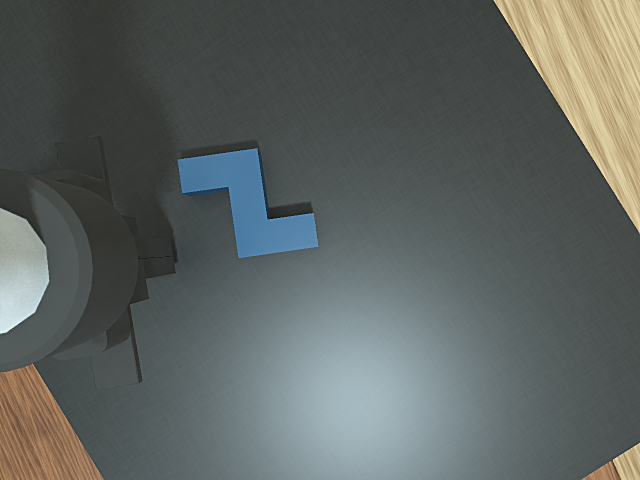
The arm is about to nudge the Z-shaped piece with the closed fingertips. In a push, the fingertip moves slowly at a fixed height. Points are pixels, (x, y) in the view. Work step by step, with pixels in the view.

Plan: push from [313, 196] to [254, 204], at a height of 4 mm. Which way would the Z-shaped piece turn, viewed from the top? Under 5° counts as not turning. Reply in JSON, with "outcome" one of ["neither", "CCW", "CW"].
Center of mass: [250, 204]
The line of the push goes through the center of mass.
That leaves almost no lever to turn it.
Answer: {"outcome": "neither"}
